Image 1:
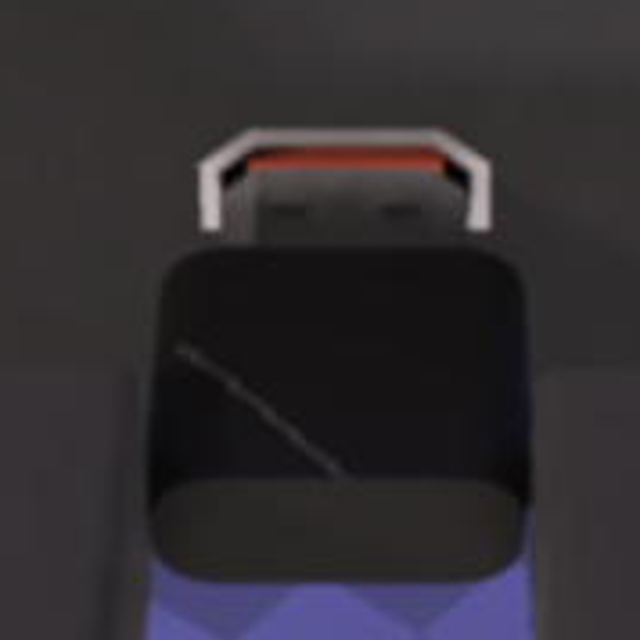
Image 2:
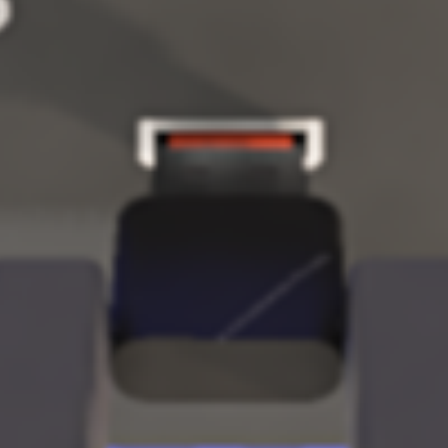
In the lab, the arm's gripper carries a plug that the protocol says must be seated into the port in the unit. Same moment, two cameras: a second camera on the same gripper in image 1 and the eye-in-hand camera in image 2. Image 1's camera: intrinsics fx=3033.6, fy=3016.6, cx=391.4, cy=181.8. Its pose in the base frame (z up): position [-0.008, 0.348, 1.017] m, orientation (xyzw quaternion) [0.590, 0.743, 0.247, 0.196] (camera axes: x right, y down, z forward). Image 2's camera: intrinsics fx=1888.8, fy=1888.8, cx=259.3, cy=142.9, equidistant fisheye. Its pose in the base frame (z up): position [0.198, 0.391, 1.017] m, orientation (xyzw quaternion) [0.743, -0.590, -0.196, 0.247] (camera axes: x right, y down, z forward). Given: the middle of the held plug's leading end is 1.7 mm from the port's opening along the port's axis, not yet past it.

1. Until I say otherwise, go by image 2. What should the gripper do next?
It's lined up and straight, so push it straight in.
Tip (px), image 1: (344, 197)
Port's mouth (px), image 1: (345, 179)
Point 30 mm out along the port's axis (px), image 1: (337, 539)
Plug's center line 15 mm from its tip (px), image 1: (341, 366)
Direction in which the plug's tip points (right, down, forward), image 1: [0.00, -0.60, 0.80]
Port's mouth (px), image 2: (230, 151)
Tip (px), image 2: (230, 162)
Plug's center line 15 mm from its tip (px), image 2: (228, 268)
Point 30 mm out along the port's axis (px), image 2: (226, 375)
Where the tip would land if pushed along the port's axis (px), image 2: (230, 151)
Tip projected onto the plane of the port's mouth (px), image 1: (345, 179)
